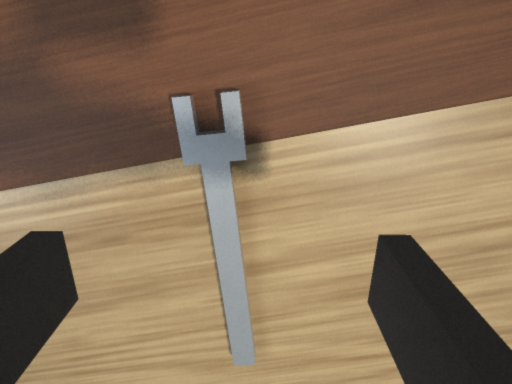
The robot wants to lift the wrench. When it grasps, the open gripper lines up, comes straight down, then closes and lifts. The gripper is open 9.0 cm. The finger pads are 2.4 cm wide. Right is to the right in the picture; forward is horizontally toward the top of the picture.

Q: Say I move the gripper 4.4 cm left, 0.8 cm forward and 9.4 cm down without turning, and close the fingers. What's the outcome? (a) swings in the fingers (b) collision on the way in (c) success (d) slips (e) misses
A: b

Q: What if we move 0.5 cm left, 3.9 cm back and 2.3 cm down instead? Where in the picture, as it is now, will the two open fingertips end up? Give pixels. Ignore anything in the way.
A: (110, 311) and (328, 314)

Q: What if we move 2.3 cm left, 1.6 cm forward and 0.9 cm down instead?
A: (6, 202) and (294, 205)

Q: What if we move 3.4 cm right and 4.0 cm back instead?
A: (194, 361) and (454, 363)
